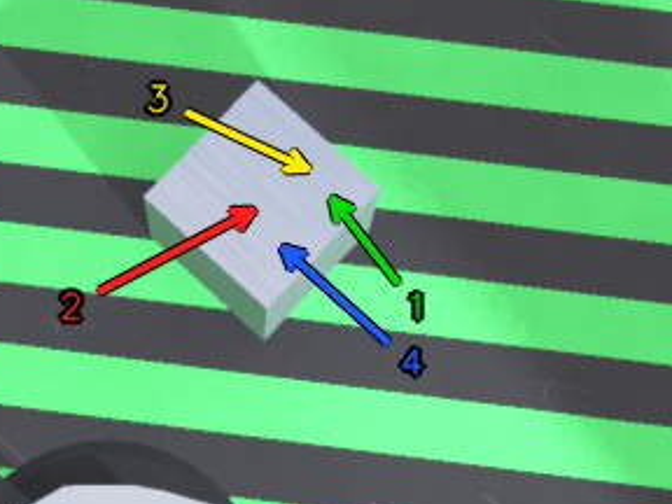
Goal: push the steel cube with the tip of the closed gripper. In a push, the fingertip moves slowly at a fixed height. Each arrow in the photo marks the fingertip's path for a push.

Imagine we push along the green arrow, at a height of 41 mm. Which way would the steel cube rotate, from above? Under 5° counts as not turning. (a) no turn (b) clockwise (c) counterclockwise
c
